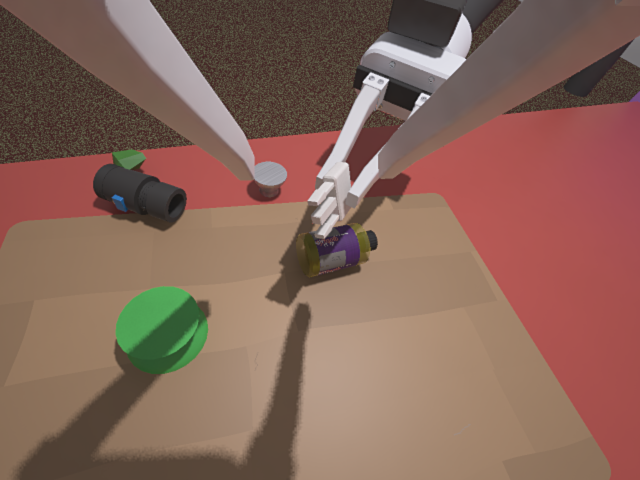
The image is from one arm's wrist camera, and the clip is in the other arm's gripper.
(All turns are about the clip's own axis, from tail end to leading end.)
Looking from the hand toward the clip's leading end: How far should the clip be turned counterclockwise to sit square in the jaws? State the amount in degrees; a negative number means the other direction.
+23
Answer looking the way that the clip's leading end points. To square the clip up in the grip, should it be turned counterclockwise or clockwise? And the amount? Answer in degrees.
23° counterclockwise
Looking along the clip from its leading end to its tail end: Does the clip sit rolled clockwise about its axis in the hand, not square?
No
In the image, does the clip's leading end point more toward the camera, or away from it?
Toward
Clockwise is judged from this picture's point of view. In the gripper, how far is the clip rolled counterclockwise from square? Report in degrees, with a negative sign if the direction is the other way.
+23
